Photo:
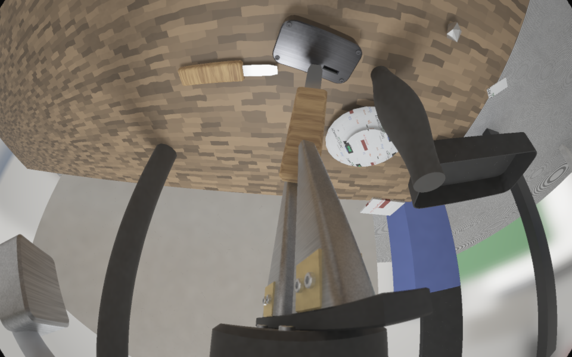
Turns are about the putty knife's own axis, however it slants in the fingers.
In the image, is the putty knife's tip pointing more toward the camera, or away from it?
Away

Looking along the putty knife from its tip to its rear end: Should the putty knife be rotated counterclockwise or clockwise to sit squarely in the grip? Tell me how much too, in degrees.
Counterclockwise, 18°
